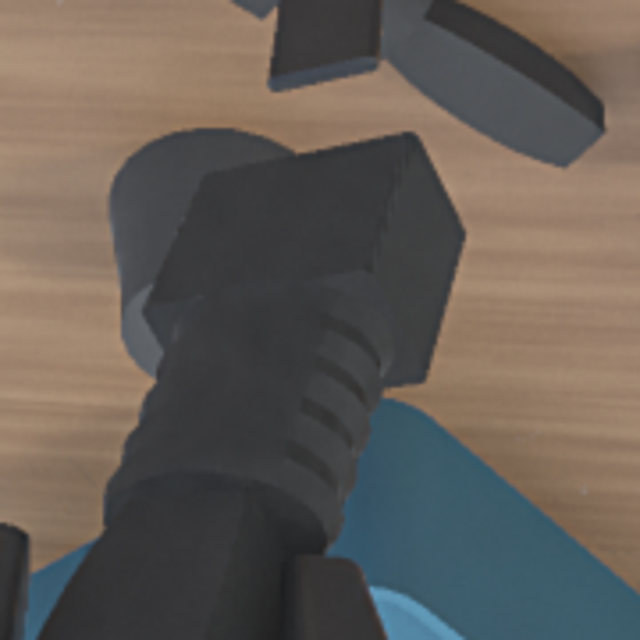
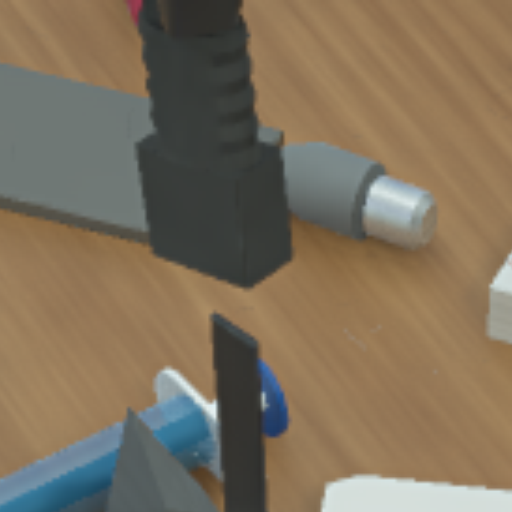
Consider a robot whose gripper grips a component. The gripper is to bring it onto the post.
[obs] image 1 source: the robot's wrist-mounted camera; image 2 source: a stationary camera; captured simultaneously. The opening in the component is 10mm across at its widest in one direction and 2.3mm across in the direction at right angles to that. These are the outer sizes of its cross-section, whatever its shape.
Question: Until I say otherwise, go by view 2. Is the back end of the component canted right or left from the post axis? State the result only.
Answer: left
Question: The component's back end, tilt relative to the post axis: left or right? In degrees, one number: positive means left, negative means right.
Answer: 3
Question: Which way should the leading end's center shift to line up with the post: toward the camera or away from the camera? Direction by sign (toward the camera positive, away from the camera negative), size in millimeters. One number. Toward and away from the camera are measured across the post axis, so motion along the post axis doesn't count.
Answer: -2.2
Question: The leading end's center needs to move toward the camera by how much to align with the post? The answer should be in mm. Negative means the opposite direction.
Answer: -2.2
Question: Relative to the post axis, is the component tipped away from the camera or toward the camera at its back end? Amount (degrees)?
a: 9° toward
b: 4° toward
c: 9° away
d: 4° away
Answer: c
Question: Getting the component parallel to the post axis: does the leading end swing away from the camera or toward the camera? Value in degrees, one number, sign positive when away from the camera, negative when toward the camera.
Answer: 9
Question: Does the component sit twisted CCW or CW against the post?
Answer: It sits twisted 6° CCW.
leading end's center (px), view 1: [332, 203]
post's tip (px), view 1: [322, 77]
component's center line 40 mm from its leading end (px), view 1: [178, 624]
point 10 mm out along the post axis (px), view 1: [313, 156]
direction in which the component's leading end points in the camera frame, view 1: [0.34, -0.57, 0.74]
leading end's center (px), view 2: [222, 257]
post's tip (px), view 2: [234, 327]
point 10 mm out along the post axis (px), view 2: [230, 267]
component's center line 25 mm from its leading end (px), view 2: [199, 75]
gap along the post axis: 13.3 mm
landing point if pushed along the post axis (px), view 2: [227, 337]
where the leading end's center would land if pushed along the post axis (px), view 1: [342, 96]
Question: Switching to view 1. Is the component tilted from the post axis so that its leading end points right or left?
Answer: right
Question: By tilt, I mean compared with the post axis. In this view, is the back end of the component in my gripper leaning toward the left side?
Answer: Yes
